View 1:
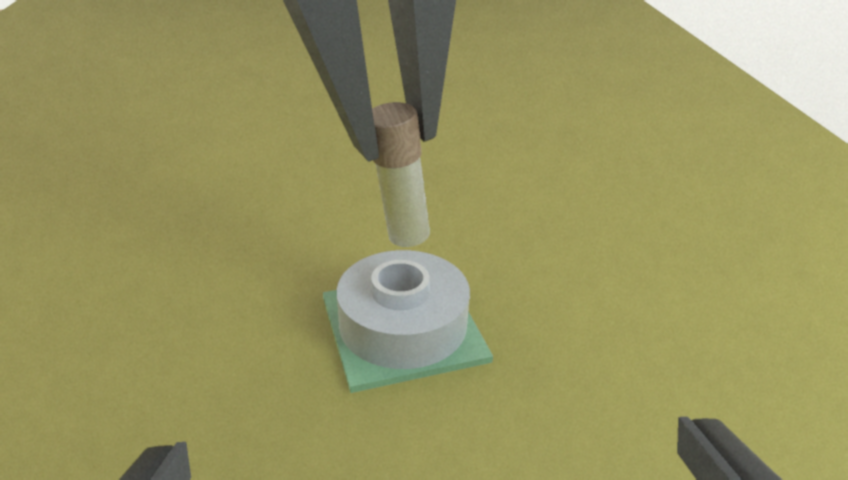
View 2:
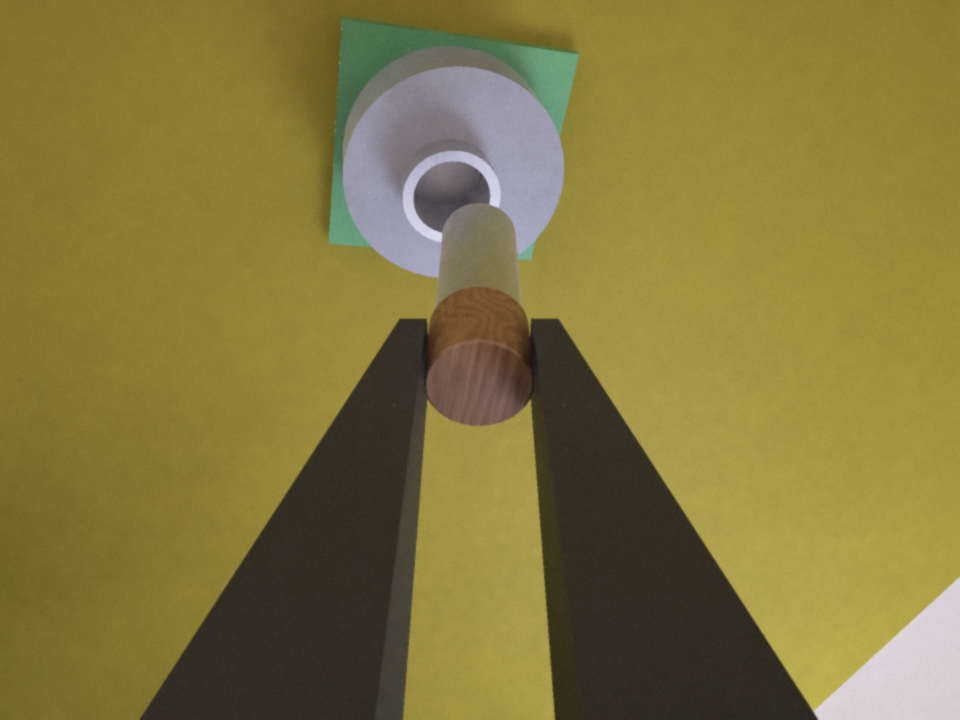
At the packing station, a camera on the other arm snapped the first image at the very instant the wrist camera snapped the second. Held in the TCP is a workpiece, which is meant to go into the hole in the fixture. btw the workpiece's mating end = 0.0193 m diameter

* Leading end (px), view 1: [409, 233]
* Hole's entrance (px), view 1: [400, 277]
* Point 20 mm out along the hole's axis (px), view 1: [400, 243]
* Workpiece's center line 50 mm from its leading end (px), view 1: [394, 140]
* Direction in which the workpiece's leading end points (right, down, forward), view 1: [0.11, 0.78, 0.62]
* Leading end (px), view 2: [479, 237]
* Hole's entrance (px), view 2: [452, 198]
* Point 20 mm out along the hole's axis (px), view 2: [460, 229]
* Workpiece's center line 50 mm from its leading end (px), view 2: [478, 348]
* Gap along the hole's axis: 24 mm
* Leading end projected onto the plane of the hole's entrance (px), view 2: [466, 198]
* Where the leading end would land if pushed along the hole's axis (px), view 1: [408, 275]
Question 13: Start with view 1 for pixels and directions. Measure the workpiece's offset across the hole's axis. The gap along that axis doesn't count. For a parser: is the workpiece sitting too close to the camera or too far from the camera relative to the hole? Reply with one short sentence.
It is too far from the camera.
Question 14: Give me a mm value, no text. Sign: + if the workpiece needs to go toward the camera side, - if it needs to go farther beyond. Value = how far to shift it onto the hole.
2
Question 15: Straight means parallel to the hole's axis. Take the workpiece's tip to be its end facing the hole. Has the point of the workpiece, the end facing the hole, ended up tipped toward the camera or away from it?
Away from it
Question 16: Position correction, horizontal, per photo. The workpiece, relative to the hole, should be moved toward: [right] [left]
Left
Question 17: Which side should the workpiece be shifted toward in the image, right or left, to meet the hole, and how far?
Left, 4 mm
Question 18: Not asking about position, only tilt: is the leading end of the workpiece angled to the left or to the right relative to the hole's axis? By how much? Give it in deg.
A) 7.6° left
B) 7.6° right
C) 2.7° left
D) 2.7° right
B
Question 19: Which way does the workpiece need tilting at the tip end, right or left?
Left
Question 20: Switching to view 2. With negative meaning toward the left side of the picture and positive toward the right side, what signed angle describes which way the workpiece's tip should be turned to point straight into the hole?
-8.0°
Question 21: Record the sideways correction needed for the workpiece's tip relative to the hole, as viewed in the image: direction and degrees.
Left, 8.0°
